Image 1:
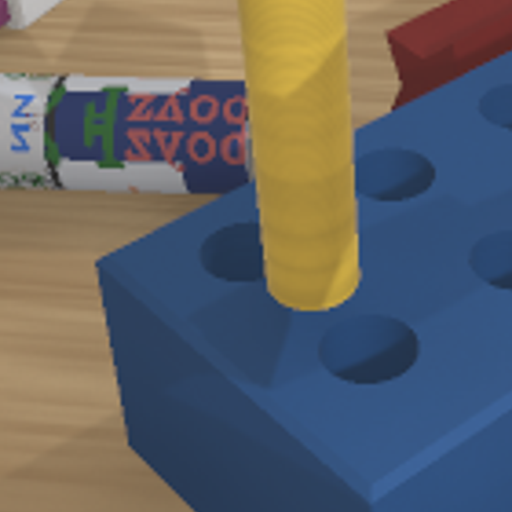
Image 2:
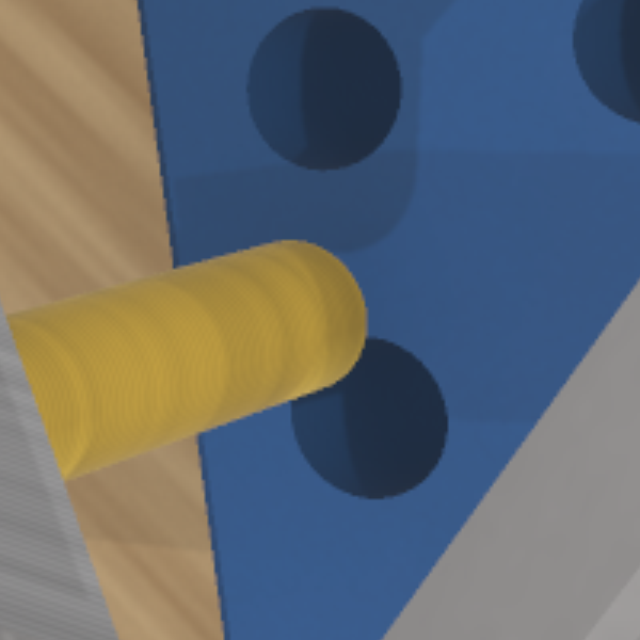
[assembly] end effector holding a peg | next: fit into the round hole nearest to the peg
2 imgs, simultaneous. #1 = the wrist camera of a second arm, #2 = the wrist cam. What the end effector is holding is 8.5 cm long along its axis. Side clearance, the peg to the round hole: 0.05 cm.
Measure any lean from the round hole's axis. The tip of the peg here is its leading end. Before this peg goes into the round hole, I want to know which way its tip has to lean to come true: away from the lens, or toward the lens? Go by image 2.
Away from the lens

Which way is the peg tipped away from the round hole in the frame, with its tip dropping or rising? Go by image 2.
rising

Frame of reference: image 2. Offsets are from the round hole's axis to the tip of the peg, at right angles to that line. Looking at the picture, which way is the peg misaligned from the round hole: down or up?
Up
